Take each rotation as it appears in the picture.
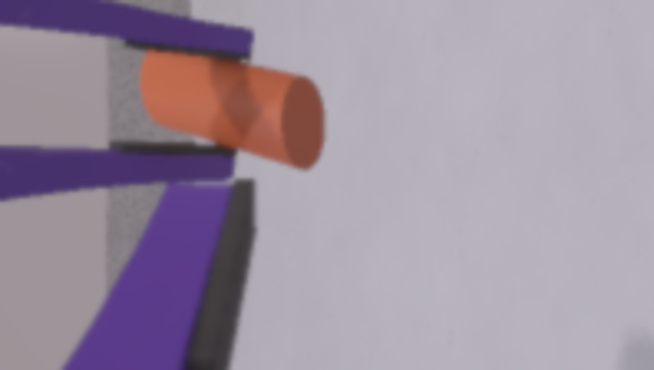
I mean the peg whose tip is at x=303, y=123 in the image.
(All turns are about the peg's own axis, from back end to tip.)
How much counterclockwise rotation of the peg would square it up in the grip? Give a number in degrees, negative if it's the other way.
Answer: -18
